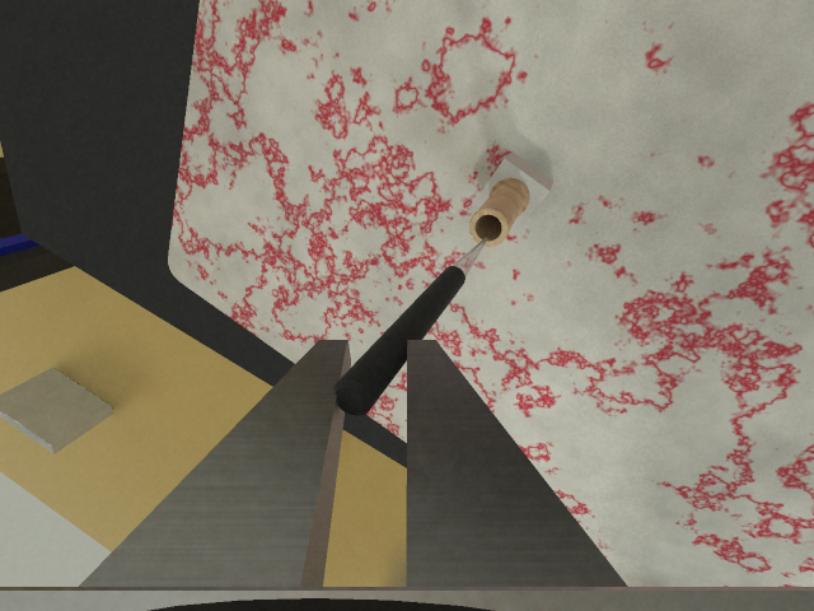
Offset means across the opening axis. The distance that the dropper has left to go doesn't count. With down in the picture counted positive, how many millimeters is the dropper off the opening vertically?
4.0 mm

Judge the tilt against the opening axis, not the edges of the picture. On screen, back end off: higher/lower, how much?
Higher, 5°

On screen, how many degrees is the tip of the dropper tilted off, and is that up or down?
5°, down

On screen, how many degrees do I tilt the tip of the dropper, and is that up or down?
5°, up
